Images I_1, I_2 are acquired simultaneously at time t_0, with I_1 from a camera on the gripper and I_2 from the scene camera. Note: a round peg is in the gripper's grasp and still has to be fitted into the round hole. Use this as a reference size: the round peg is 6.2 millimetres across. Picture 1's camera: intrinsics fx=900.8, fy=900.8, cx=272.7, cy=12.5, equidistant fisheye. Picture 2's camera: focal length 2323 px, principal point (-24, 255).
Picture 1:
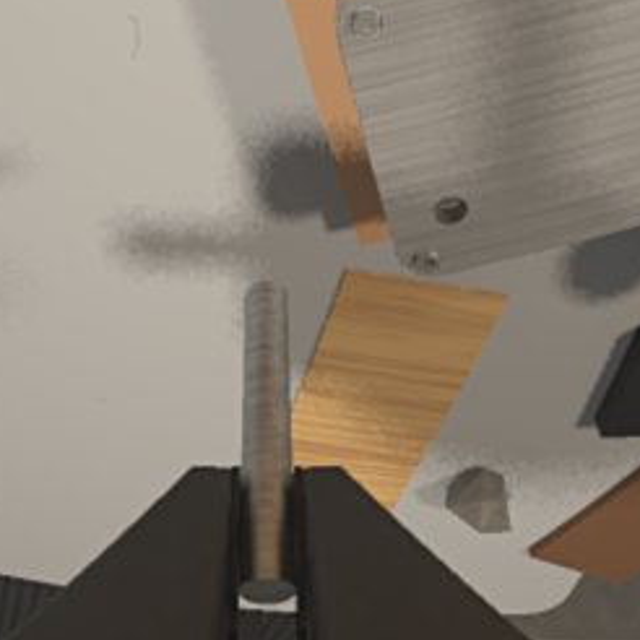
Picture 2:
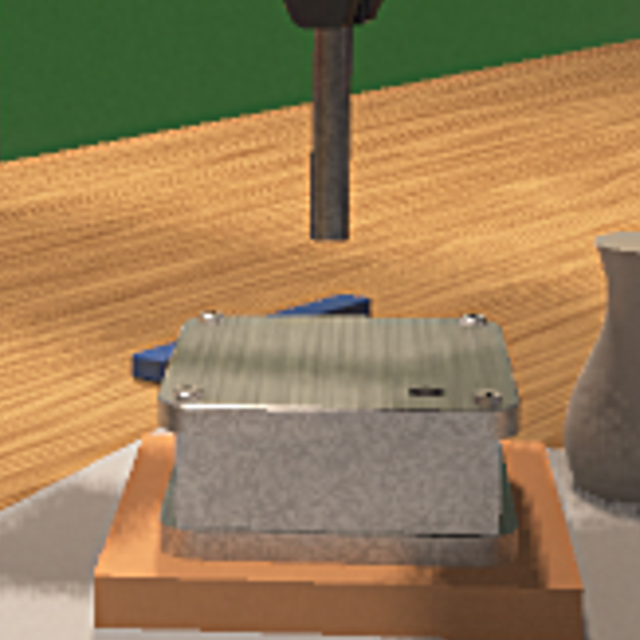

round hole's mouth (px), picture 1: (450, 210)
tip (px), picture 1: (266, 296)
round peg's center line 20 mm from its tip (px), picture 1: (266, 397)
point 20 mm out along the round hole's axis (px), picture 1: (466, 281)
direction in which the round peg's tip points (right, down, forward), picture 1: [-0.01, -0.41, 0.91]
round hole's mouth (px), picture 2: (427, 392)
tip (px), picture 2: (329, 238)
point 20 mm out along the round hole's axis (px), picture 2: (428, 279)
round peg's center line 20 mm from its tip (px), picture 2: (331, 113)
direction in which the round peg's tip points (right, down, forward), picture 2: [0.00, 0.99, 0.16]
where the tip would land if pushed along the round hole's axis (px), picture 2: (328, 435)
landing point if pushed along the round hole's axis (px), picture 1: (272, 174)
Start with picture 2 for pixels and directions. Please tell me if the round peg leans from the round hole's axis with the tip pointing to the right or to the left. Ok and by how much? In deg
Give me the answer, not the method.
1° left
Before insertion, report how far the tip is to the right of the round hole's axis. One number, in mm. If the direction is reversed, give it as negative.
-16.3
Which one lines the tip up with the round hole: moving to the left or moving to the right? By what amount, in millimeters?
16.3 mm right
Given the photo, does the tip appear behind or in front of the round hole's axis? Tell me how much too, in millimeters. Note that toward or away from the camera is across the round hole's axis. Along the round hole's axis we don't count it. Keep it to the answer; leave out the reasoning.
29.1 mm in front
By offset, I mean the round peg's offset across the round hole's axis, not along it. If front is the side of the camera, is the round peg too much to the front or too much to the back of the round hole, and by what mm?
Too much to the front, 29.1 mm.
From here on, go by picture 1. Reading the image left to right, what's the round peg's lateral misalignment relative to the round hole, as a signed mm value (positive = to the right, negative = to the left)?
-31.1 mm
